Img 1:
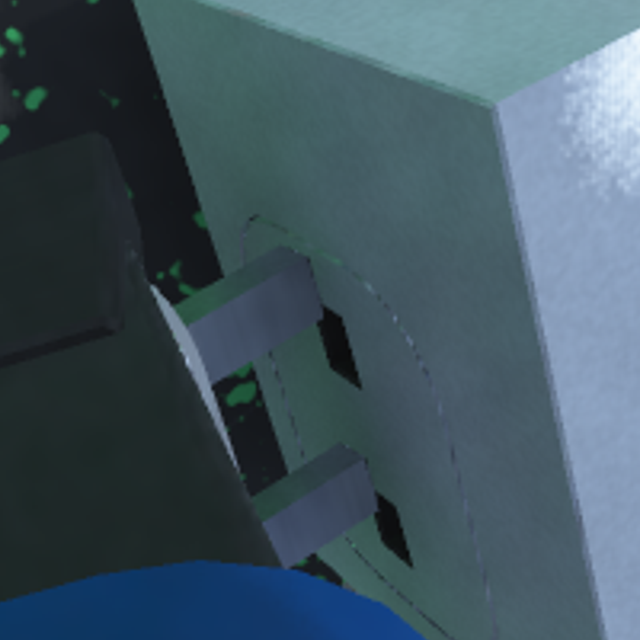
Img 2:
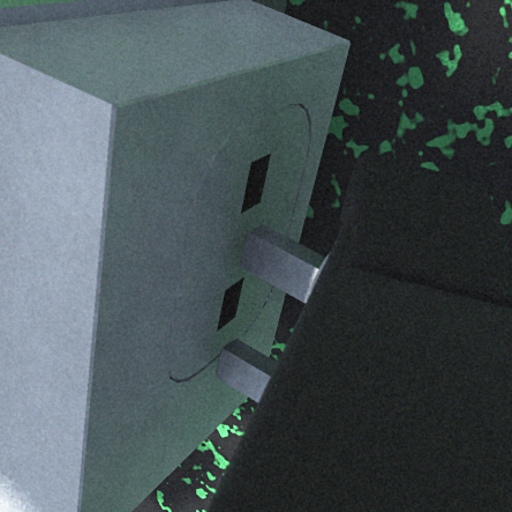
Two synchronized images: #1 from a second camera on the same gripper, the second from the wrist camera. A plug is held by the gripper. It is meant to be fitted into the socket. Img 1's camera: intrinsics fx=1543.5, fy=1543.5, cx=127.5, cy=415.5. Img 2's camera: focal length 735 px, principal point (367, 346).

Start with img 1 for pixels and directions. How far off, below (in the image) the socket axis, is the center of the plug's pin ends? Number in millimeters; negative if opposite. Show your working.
Leading end at (335, 380), socket at (363, 438)
Gap along the axis ≈ 1.9 mm
Pushed straight in, it lands at (353, 370)
Its miss has a component of 63.8 px up in the image
Scale that way ≈ 10.7 px/mm
Offset = 63.8 / 10.7 = 6.0 mm
Answer: -6.0
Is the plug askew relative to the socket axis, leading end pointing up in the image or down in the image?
Up
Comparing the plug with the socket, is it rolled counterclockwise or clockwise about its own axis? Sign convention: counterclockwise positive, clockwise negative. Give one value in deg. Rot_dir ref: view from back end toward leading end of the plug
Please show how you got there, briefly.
Across its leading end, its midline runs from (298, 247) to (370, 499)
Matched to the socket, that would run from (297, 247) to (370, 499)
So it's rolled about 0°
Answer: 0
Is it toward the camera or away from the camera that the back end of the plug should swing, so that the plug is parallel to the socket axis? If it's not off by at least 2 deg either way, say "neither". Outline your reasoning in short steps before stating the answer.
Leading end at (335, 380)
10 mm back along its center line: (247, 434)
If it were straight, that would be at (243, 431)
The difference has a component of 2.1 px toward the camera
At about 2.9 px/mm, that's 2.1 / 2.9 = 0.7 mm
Its back end leans asin(0.7 / 10) = 4° that way, so its leading end points away from the camera
Answer: Away
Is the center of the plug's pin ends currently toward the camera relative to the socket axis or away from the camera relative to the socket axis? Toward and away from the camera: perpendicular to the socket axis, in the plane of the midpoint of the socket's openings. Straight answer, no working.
Toward
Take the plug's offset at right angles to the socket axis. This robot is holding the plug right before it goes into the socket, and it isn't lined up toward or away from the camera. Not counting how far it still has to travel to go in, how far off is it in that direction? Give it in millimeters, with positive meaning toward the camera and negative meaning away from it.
+6.8 mm
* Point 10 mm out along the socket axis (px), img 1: (275, 487)
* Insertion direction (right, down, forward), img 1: [0.86, -0.46, 0.20]
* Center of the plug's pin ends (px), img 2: (236, 303)
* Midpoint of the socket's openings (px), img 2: (242, 247)
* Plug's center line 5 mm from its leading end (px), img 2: (261, 317)
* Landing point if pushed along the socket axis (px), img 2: (226, 298)
